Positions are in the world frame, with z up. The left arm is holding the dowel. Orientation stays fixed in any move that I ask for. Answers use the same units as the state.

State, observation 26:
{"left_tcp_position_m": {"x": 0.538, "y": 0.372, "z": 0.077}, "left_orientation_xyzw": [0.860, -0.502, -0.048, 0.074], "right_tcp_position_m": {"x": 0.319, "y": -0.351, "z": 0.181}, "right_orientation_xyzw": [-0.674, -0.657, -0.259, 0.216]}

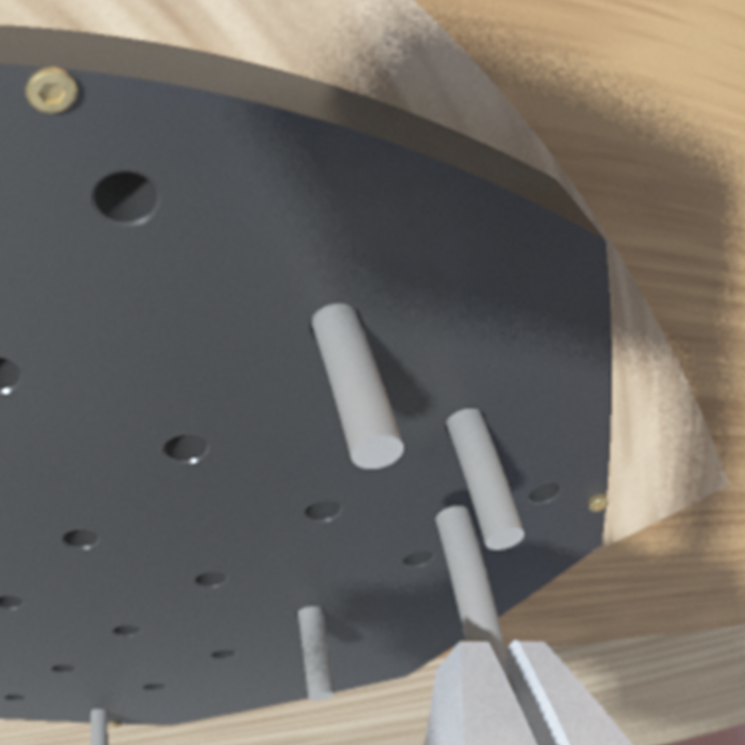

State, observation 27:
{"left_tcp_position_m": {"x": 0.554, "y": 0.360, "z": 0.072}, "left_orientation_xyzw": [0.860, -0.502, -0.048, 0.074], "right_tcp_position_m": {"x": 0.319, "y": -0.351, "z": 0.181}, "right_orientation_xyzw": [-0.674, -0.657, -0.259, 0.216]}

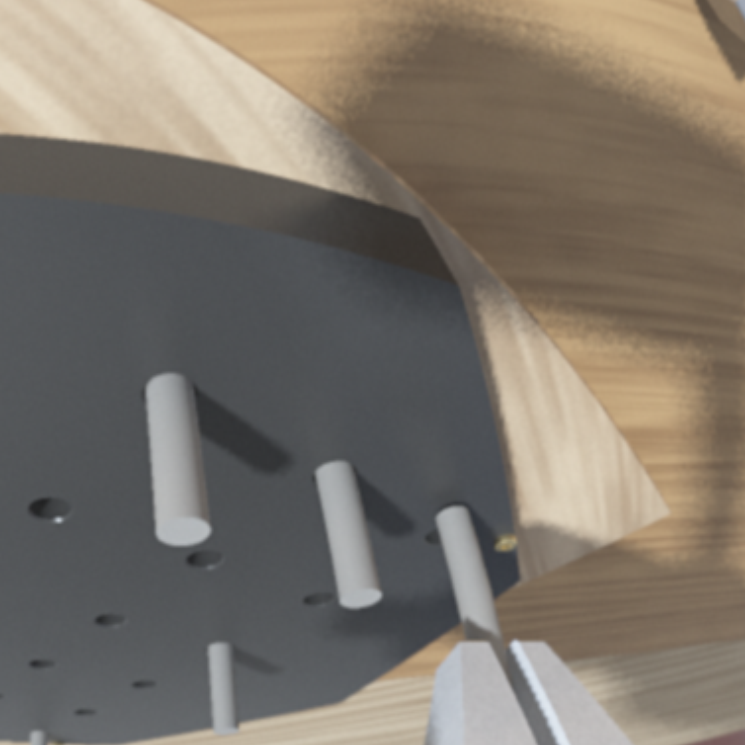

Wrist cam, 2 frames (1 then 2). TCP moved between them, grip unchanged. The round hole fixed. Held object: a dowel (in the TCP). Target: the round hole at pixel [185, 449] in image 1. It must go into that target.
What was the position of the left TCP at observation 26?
{"x": 0.538, "y": 0.372, "z": 0.077}
